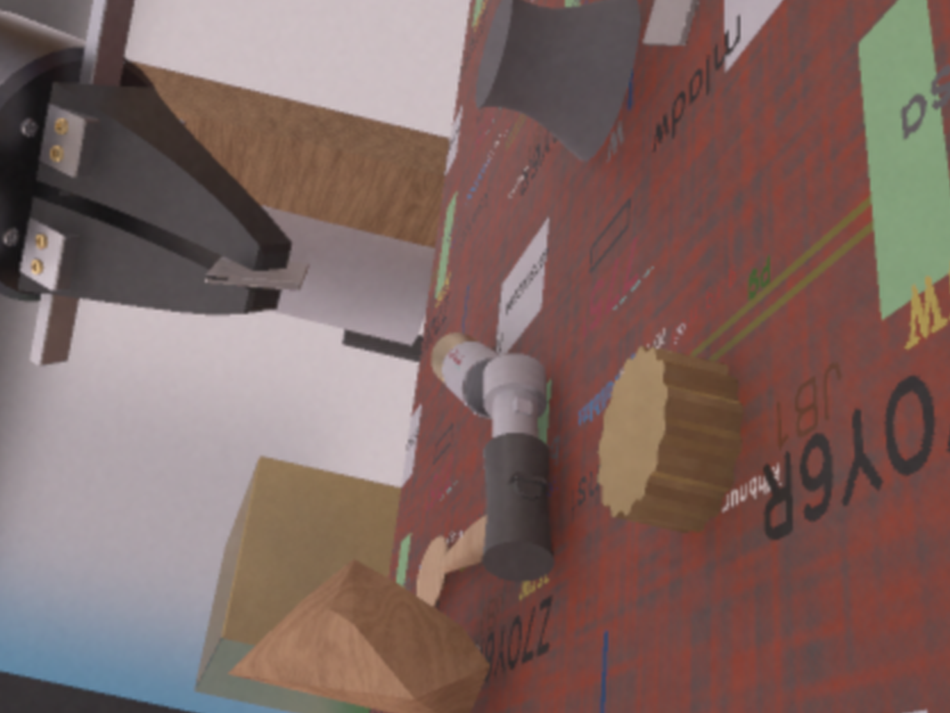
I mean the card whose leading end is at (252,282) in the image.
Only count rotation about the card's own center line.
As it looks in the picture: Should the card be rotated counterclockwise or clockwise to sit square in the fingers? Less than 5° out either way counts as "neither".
Clockwise
